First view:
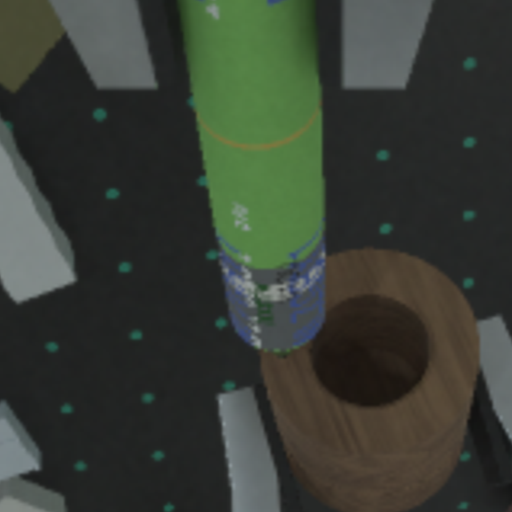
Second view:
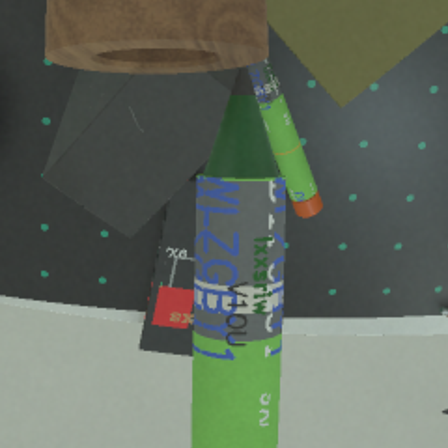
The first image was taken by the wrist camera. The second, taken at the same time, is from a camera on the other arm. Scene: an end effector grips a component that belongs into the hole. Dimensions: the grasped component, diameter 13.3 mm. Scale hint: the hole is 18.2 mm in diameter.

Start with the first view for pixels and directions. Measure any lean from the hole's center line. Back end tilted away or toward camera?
away
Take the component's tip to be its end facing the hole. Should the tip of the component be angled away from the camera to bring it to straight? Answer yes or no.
yes
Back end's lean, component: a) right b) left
a
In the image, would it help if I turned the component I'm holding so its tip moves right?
Yes
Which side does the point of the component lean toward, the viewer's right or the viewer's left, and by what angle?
The viewer's left, 2°
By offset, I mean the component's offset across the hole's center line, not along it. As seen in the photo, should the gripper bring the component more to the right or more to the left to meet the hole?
It should bring it more to the right.
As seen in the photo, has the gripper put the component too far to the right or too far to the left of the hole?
It has put it too far to the left.
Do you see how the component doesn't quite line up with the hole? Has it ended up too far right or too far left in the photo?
It's ended up too far left.
